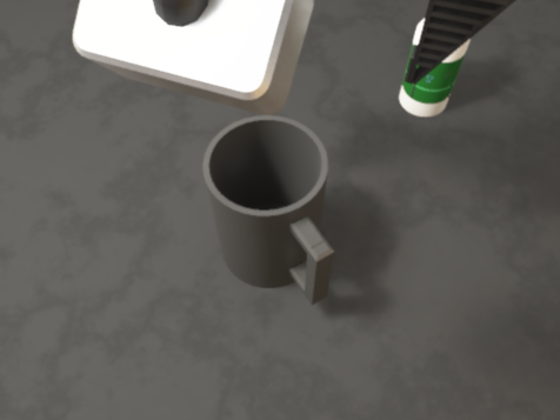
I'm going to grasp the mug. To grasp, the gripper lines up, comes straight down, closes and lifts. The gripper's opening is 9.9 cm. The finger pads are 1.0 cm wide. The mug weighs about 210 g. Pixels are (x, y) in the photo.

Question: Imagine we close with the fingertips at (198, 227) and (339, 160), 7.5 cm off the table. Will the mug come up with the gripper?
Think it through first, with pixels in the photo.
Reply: Way in: clear.
The fingers overlap it by 2.2 cm from their tips.
Width at the pads: 7.1 cm
Once gripped, the pads press on it head-on.
Weight: about 210 g
Center of mass: (273, 219), 0.1 cm horizontally from the middle of where it's gripped
The pads can hold that.
Answer: Yes.
